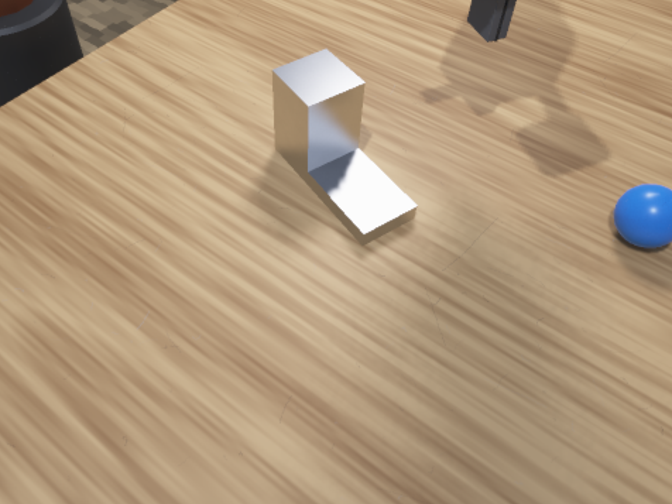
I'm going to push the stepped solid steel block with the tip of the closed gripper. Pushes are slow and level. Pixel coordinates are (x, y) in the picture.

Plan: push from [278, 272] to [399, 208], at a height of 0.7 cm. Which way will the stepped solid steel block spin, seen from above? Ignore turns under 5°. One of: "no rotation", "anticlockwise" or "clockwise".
anticlockwise
